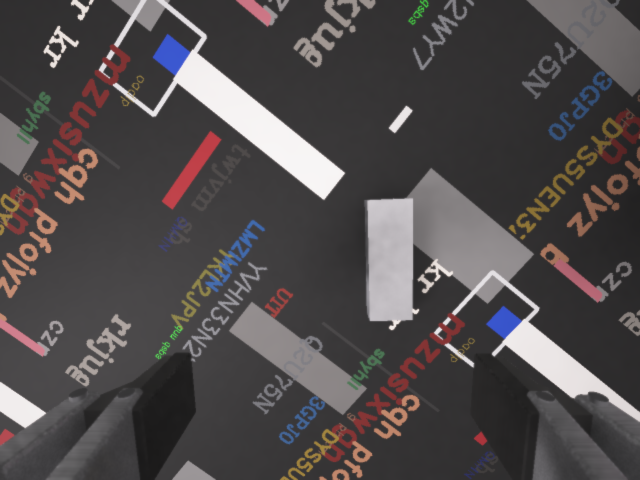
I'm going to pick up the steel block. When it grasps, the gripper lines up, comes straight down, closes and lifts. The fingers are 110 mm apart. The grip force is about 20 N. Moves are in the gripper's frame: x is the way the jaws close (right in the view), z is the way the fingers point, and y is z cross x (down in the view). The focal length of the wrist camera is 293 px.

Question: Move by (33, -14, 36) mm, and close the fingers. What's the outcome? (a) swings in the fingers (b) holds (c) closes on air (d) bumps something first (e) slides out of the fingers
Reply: c
